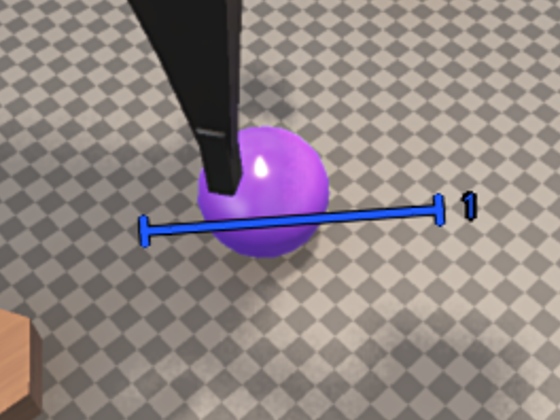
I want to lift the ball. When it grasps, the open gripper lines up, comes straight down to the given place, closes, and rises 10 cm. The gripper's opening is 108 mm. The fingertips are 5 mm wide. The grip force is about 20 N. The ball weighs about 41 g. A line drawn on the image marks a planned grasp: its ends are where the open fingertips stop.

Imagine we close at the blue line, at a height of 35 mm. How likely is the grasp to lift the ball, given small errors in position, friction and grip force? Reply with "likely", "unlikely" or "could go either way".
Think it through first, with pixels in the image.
Open fingertips: [144, 231] and [439, 209]
Way in: clear.
The fingers overlap it by 7 mm from their tips.
They meet a corner or a slope.
That's too steep for friction to hold.
Answer: unlikely
